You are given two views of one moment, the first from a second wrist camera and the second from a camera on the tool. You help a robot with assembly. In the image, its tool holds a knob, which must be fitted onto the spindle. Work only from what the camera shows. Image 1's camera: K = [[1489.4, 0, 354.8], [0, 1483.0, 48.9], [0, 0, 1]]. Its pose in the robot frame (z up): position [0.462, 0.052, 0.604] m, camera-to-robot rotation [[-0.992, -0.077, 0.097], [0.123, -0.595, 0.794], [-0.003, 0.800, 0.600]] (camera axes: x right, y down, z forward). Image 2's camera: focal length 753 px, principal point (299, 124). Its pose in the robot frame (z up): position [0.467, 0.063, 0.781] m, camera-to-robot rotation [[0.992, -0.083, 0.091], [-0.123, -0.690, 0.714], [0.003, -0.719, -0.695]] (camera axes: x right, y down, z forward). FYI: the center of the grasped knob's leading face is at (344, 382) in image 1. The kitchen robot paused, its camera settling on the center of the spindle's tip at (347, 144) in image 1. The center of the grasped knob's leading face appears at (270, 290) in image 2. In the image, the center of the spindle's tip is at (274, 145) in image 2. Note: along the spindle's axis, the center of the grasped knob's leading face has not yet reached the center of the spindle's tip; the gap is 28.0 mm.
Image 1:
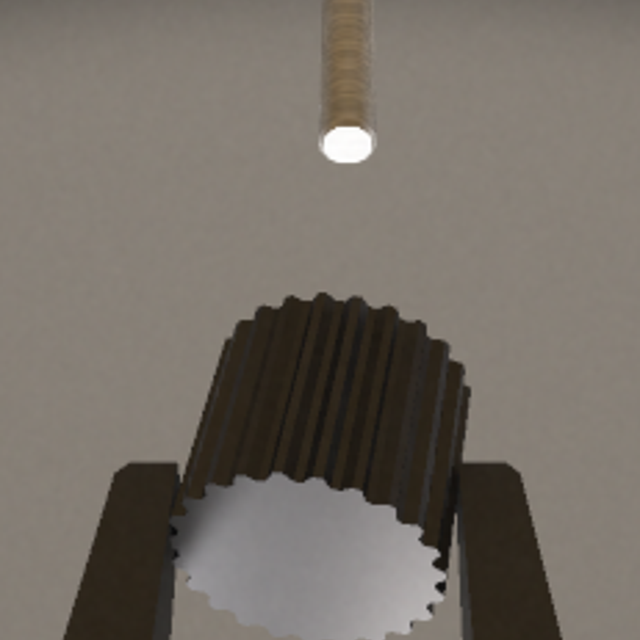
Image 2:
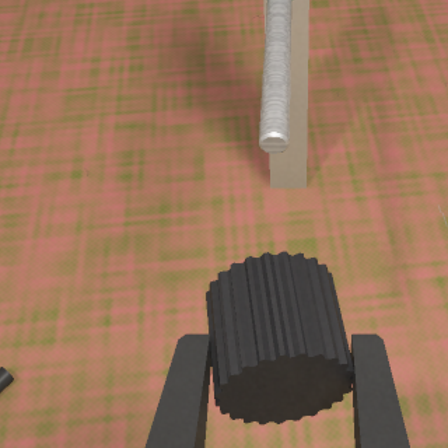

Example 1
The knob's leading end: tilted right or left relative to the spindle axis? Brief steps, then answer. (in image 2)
Leading end at (270, 290)
10 mm back along its center line: (280, 353)
If it were straight, that would be at (267, 354)
The difference has a component of 12.2 px right
At about 7.47 px/mm, that's 12.2 / 7.47 = 1.6 mm
Its rear end leans asin(1.6 / 10) = 9° that way, so its leading end points left
Answer: left
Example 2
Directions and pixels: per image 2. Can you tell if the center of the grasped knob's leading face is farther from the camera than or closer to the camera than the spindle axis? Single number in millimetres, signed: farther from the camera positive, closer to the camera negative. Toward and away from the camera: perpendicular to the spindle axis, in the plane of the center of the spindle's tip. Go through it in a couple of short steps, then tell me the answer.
Image 2: leading end at (270, 290), spindle at (274, 145)
Image 1: leading end at (344, 382), spindle at (347, 144)
Let g be the gap along the axis, d the offset away from image 2's camera, and s the offset to the right in image 2
s ≈ 0.2 mm
In image 2 it looks 20.9 mm out along the axis: 0.71 g + 0.7 d = 20.9
In image 1 it looks 17.3 mm out along the axis: 0.65 g - 0.76 d - 0.03 s = 17.3
Solving: g = 28.2 mm, d = 1.3 mm
Answer: +1.3
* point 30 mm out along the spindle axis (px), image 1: (346, 414)
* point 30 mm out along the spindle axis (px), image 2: (268, 298)
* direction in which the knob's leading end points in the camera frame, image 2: [-0.16, -0.69, 0.71]
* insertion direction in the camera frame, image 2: [0.00, -0.69, 0.72]
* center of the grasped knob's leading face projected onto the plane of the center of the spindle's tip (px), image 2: (275, 150)
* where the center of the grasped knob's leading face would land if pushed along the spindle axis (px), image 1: (345, 134)
